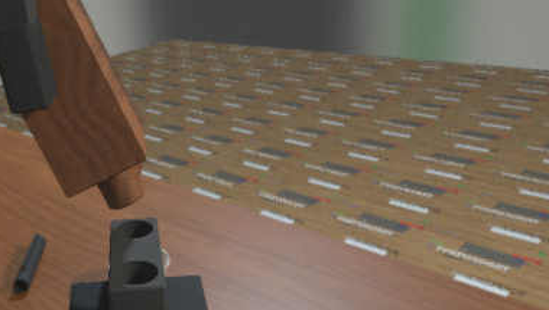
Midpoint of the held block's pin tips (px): (128, 187)
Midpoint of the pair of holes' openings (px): (135, 249)
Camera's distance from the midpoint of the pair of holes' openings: 13.3 cm
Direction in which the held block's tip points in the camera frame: [0.44, 0.88, 0.17]
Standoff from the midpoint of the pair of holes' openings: 1.23 cm
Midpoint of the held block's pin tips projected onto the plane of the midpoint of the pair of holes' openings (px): (130, 233)
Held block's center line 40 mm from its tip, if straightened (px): (120, 21)
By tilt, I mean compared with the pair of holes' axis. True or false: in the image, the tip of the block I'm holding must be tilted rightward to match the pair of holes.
False
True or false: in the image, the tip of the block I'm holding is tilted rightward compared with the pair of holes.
True
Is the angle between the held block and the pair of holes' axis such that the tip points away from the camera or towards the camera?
Towards
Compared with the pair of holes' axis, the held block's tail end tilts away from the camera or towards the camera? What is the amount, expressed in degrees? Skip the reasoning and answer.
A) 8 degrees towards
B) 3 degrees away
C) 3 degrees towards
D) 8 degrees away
D
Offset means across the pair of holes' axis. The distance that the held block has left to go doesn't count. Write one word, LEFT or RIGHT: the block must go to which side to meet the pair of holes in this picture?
RIGHT
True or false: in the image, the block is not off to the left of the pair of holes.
False
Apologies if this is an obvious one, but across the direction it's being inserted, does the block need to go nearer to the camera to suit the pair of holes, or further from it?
nearer
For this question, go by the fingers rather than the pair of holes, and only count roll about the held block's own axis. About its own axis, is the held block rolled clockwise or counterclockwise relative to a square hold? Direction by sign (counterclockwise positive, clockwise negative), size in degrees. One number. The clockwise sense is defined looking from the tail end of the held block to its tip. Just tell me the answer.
6
